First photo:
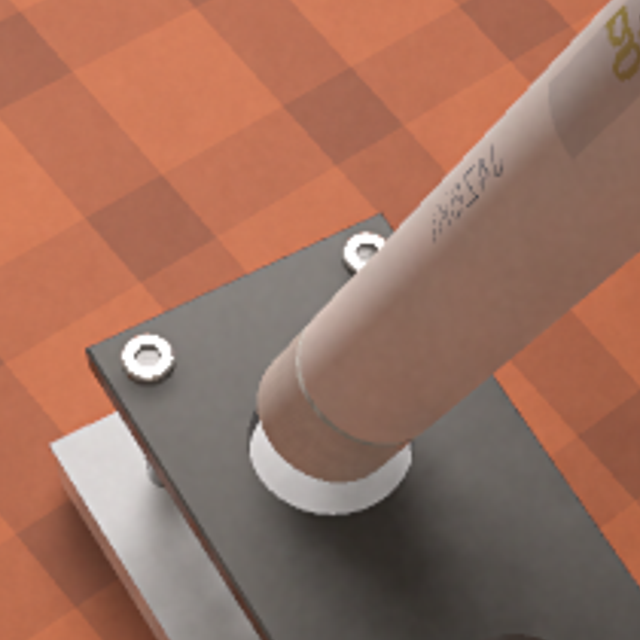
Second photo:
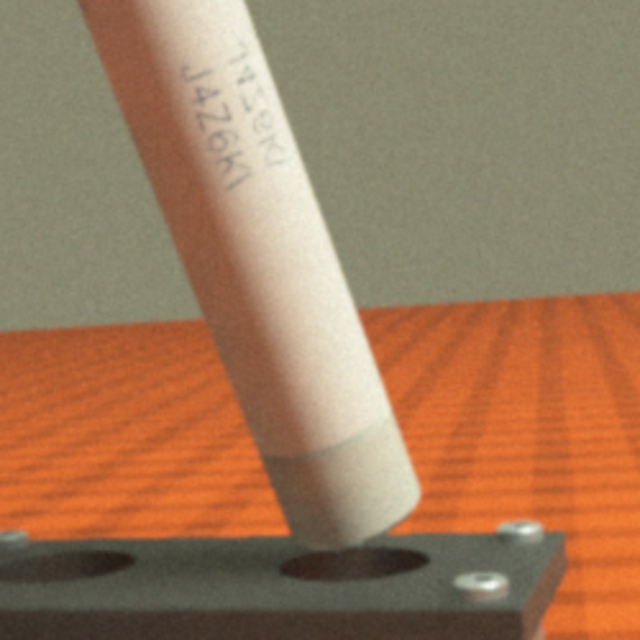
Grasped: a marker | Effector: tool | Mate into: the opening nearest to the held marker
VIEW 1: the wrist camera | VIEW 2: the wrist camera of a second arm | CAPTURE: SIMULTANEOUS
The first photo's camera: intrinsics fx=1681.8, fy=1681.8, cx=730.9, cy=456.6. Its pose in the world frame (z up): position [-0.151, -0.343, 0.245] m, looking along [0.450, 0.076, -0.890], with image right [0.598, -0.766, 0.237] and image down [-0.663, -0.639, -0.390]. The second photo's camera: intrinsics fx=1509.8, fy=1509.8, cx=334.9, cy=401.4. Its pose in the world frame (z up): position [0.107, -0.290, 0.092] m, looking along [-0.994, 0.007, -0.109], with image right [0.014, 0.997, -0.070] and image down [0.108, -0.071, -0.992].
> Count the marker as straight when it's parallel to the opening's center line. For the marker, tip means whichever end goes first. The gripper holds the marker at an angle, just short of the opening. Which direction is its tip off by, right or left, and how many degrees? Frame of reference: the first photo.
Left, 20.9 degrees
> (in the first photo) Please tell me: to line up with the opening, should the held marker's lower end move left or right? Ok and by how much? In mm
Right, 0.8 mm
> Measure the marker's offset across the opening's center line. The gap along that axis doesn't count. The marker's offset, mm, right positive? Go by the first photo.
-0.8 mm
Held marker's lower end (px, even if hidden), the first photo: [326, 416]
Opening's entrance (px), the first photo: [332, 438]
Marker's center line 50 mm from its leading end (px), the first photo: [523, 230]
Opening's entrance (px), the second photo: [354, 563]
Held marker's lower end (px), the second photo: [357, 518]
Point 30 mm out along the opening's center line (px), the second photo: [337, 333]
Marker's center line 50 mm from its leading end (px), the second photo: [220, 157]
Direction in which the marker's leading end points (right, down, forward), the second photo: [0.33, 0.88, 0.34]
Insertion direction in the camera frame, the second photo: [0.07, 0.99, 0.11]
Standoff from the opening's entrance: 5.9 mm
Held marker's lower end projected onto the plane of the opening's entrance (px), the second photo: [360, 562]
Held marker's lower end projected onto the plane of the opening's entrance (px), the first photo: [325, 435]
